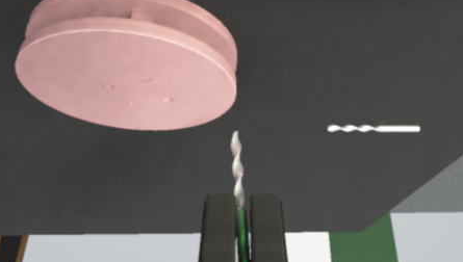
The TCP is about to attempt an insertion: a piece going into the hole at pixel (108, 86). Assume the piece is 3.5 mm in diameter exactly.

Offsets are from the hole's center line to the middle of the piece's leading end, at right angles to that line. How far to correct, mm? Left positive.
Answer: 45 mm

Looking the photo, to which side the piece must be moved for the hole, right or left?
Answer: Left

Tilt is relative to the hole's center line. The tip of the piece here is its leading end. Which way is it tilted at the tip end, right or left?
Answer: left

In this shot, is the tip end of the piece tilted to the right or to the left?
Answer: It's tilted to the left.

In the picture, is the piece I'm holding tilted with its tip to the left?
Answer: Yes

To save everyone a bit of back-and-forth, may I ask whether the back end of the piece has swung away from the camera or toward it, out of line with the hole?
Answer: Toward

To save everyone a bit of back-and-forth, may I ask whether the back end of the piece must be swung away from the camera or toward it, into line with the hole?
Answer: Away

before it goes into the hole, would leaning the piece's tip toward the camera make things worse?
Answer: no
